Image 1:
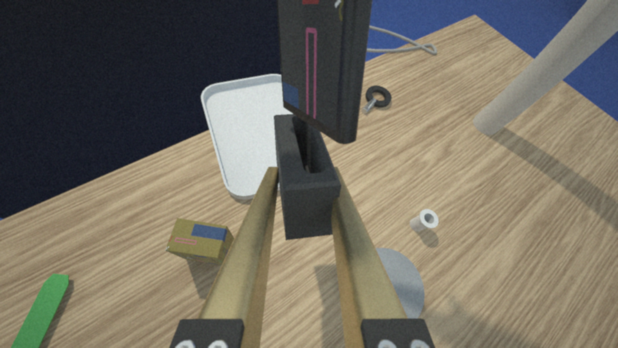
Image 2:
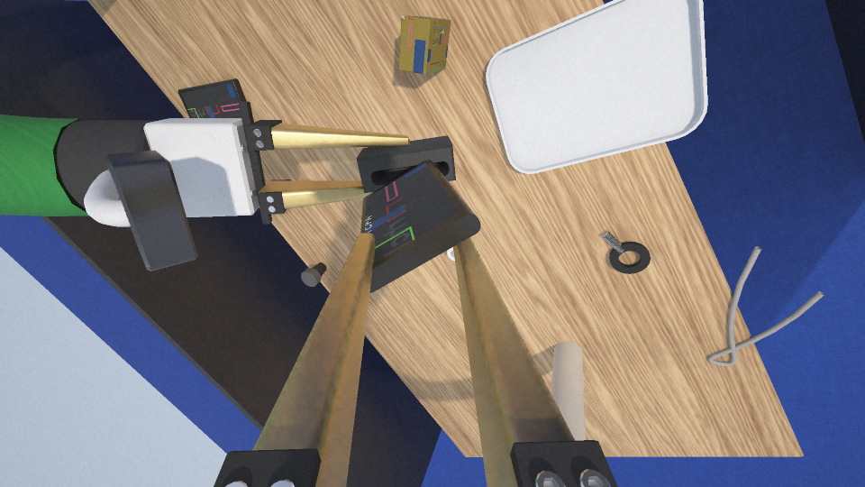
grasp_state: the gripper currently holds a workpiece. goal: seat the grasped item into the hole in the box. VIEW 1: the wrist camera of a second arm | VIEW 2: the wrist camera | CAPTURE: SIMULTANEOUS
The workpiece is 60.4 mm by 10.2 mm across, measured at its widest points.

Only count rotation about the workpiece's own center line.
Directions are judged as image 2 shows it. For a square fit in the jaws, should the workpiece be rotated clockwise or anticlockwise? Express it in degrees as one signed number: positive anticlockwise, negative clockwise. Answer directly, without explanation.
-29
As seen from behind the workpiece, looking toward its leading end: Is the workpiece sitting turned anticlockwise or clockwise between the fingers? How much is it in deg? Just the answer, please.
Anticlockwise, 29 deg
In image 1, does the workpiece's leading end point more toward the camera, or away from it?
Away
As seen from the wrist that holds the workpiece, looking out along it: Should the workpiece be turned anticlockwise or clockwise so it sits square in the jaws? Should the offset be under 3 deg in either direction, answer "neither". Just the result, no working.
Clockwise
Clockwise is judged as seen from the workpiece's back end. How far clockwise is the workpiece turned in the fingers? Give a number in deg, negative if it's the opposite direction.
-29
